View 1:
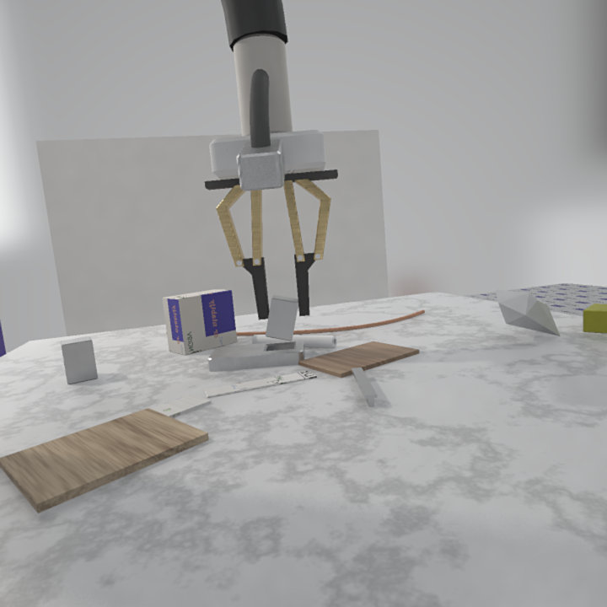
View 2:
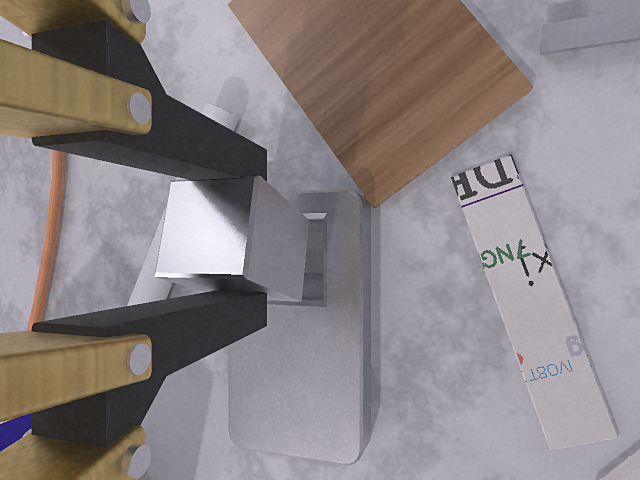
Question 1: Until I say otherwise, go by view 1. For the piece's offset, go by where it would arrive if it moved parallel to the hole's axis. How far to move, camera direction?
1 mm toward the camera.

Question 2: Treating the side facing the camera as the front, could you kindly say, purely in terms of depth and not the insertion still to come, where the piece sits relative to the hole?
Behind it

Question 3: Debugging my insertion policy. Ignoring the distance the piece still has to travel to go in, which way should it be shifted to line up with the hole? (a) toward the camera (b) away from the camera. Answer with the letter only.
a

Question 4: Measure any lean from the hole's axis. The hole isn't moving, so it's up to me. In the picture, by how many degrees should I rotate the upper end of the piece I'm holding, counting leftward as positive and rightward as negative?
15°

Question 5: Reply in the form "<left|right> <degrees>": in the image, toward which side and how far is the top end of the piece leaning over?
right 15
